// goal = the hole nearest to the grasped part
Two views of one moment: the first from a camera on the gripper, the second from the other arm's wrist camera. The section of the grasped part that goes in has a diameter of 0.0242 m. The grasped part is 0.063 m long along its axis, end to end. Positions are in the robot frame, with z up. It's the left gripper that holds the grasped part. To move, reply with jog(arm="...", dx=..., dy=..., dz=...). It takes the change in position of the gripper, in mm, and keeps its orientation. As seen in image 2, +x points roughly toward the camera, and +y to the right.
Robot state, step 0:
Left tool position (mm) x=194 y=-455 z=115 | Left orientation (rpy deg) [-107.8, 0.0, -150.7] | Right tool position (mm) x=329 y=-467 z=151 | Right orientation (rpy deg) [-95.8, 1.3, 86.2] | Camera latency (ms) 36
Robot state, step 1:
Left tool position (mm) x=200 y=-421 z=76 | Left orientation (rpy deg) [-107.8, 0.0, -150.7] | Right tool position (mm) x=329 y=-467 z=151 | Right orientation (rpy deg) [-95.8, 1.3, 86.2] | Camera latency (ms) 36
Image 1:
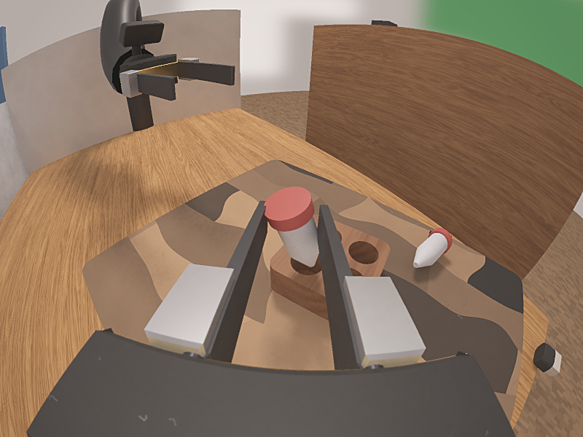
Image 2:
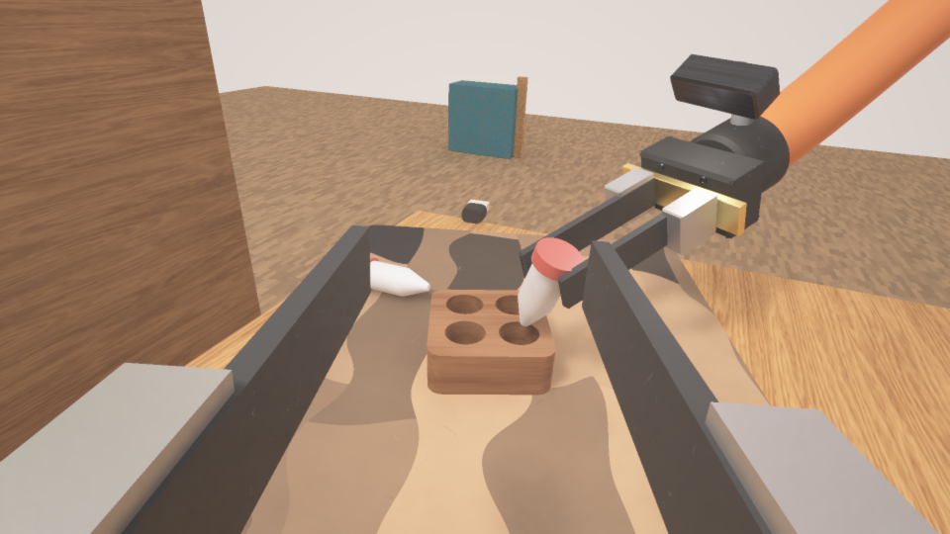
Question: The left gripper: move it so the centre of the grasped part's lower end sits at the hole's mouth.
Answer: jog(arm="left", dx=5, dy=-4, dz=-4)
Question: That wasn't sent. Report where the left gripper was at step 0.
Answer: x=194 y=-455 z=115
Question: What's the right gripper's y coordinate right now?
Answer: -467
